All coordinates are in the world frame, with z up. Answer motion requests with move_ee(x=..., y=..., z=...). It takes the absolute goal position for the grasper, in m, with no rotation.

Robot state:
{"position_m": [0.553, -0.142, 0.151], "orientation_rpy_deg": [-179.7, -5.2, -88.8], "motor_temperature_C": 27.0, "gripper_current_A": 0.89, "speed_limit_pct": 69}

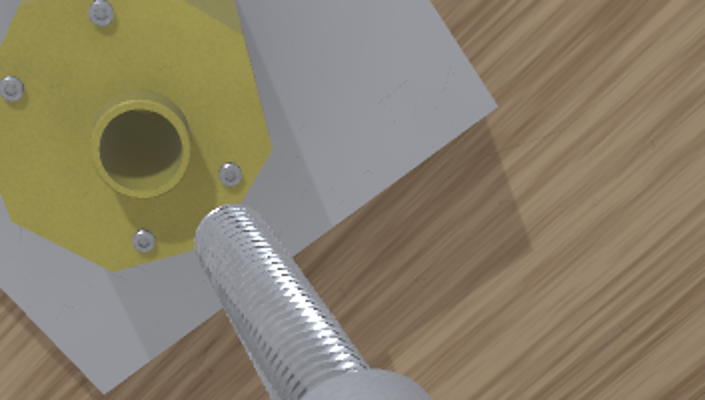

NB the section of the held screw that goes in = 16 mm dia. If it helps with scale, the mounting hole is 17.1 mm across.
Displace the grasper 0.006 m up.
move_ee(x=0.553, y=-0.142, z=0.157)
